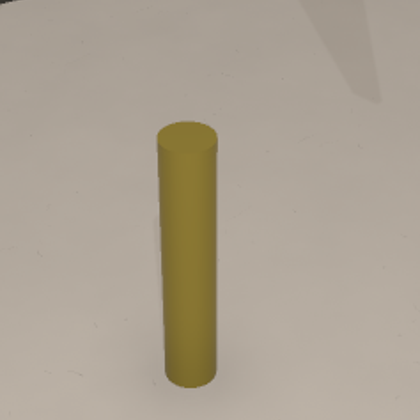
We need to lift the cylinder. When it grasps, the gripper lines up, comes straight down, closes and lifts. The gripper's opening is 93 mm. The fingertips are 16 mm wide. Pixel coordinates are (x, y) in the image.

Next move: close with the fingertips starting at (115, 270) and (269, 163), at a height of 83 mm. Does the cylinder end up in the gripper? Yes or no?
Yes
